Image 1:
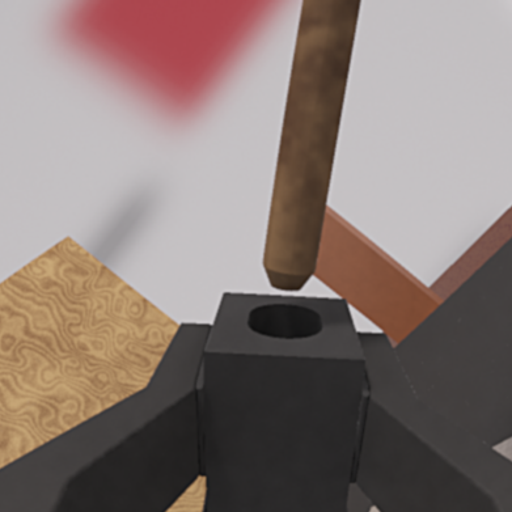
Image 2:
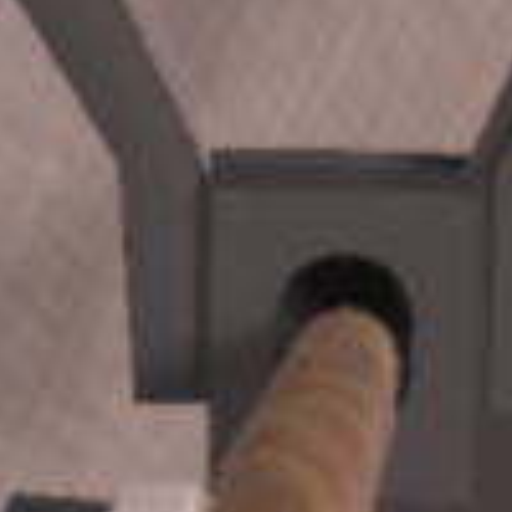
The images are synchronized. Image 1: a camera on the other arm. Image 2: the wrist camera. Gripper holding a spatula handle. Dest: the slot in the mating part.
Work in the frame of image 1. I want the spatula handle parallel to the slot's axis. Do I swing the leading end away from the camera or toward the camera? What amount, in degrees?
0.2° toward

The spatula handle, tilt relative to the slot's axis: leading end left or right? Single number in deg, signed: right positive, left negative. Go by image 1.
-4.8

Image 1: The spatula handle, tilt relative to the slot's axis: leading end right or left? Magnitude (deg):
4.8° left
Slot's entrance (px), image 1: (285, 320)
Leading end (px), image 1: (285, 284)
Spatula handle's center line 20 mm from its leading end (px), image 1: (302, 176)
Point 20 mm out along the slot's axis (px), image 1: (291, 212)
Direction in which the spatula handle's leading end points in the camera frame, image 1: [-0.16, 0.91, 0.39]
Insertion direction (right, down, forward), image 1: [-0.07, 0.92, 0.39]
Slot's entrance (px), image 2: (343, 346)
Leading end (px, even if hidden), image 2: (346, 380)
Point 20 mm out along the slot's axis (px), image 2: (348, 378)
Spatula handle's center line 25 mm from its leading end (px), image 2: (328, 424)
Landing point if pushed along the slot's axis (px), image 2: (345, 370)
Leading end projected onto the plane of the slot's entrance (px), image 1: (283, 315)
